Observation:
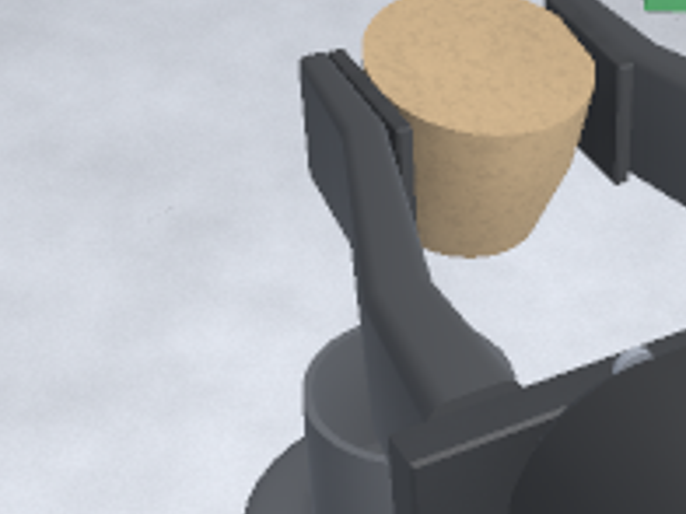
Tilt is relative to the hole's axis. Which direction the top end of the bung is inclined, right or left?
It is inclined to the right.

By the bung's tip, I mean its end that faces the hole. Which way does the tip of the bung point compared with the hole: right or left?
Left

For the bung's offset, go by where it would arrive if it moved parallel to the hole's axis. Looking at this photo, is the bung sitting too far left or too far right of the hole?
It's sitting too far right.

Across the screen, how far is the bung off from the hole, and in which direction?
8 mm to the right

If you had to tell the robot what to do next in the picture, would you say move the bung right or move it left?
I'd say move it left.

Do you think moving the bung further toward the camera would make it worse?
No

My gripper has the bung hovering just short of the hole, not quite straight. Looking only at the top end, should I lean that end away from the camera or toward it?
Away from the camera.
